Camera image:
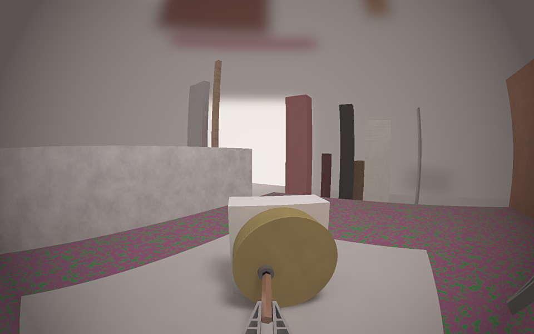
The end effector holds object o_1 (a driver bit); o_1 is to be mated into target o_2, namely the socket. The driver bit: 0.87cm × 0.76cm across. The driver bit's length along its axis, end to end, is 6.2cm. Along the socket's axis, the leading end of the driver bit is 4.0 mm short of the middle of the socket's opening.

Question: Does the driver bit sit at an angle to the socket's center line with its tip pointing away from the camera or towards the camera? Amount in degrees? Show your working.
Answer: Tip at (266,277)
50 mm back along its center line: (266,310)
If it were straight, that would be at (277,312)
The difference has a component of 4.2 px towards the camera
At about 0.92 px/mm, that's 4.2 / 0.92 = 4.6 mm
Its back end leans asin(4.6 / 50) = 5° that way, so its tip points away from the camera
Answer: Away, 5°

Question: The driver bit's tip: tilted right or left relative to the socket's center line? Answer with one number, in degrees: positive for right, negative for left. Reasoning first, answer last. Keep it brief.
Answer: Tip at (266,277)
50 mm back along its center line: (266,310)
If it were straight, that would be at (277,312)
The difference has a component of 9.2 px left
At about 1.39 px/mm, that's 9.2 / 1.39 = 6.6 mm
Its back end leans asin(6.6 / 50) = 8° that way, so its tip points right
Answer: 8

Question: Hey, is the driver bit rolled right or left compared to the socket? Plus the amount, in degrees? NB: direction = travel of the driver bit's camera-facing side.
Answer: Unclear from this view: probably between 21° left and 11° right. I'd look again from closer, or from another side.

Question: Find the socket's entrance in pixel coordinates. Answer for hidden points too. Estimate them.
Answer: (266,274)

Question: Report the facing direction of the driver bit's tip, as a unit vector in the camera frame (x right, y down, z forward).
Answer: [0.00, 0.00, 1.00]

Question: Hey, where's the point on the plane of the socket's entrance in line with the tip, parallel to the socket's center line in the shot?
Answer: (266,274)

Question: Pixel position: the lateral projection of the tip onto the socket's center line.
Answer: (266,277)

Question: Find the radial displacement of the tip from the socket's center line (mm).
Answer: 0.0 mm
